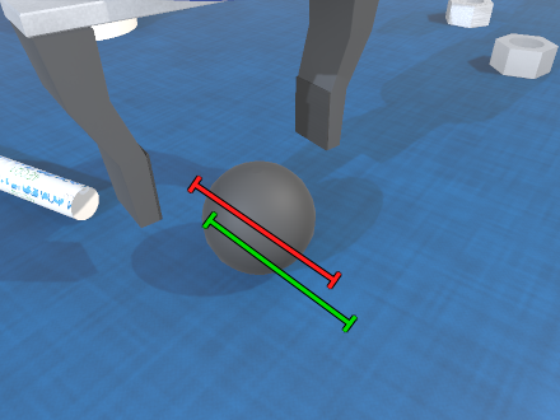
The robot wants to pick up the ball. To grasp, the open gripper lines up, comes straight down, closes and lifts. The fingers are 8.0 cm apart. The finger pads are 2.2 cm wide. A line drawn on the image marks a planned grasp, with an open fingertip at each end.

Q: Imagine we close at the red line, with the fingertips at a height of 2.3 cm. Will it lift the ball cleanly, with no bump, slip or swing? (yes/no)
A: yes
